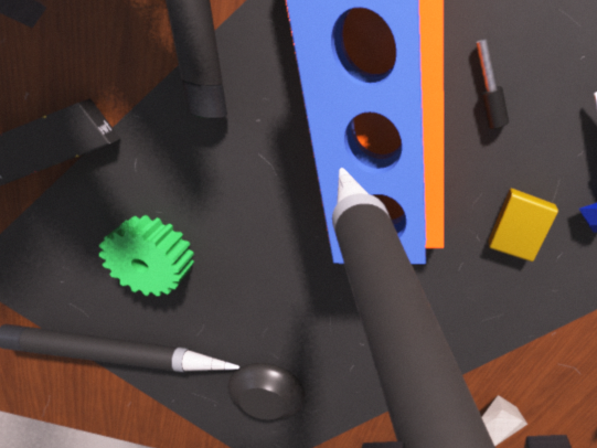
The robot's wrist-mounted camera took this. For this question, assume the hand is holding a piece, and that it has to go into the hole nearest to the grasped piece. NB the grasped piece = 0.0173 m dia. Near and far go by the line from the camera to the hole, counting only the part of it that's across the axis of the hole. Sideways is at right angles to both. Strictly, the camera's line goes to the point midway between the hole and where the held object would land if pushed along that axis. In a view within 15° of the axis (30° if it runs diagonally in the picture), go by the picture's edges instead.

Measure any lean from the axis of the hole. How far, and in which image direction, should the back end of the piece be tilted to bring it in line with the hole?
18° to the left
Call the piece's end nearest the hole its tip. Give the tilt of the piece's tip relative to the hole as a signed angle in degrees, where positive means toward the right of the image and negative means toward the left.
-18°
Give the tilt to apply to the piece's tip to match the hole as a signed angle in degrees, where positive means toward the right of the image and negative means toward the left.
+18°
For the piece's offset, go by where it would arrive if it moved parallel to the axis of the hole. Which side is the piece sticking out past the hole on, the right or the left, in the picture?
left
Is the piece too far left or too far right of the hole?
left
